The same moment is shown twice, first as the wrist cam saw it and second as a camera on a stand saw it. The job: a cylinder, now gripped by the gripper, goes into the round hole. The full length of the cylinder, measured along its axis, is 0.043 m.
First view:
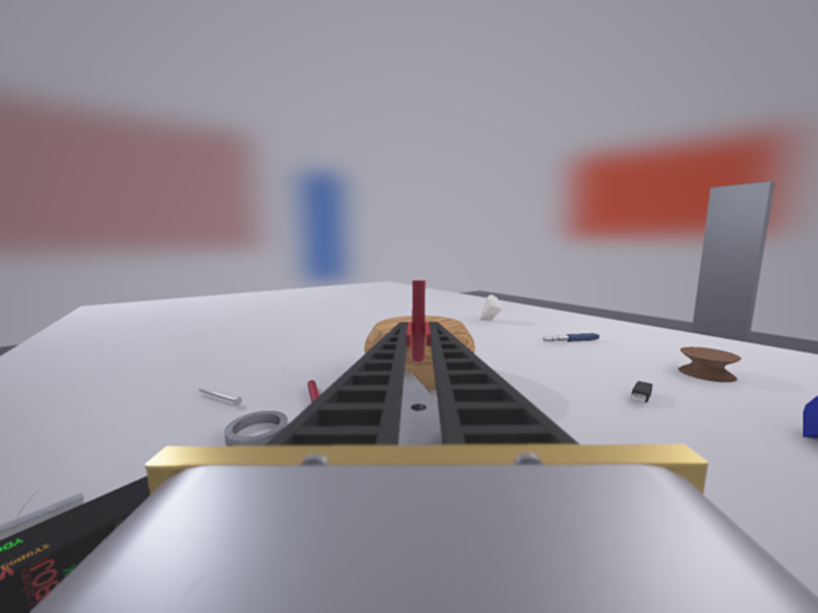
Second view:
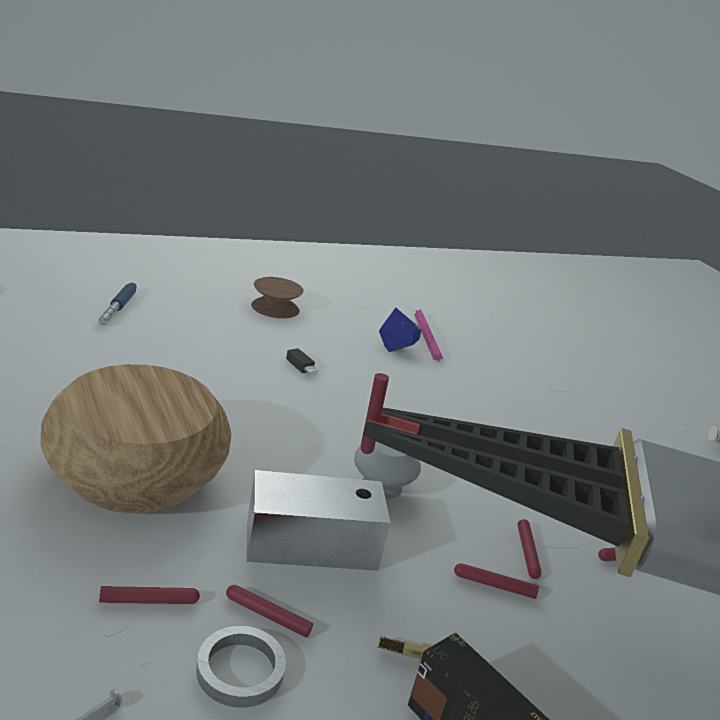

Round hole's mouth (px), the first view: [418, 407]
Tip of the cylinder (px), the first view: [418, 361]
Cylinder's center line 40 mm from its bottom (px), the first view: [418, 286]
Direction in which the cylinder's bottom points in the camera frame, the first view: [0.00, 0.99, 0.15]
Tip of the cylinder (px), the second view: [366, 452]
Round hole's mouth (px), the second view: [363, 493]
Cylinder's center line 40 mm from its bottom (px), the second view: [380, 382]
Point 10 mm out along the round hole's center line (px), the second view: [367, 477]
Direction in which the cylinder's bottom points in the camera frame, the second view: [-0.17, 0.88, 0.44]
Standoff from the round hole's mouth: 24.1 mm
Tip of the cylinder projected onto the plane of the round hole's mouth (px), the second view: [357, 491]
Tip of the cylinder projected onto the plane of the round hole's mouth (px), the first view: [418, 404]
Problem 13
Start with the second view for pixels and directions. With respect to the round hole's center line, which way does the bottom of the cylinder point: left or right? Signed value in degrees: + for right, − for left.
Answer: 1.3
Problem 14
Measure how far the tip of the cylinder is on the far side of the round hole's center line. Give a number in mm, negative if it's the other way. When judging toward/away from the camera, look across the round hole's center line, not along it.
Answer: 0.3
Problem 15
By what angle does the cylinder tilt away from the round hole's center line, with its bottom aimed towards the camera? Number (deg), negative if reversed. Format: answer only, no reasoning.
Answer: 1.0
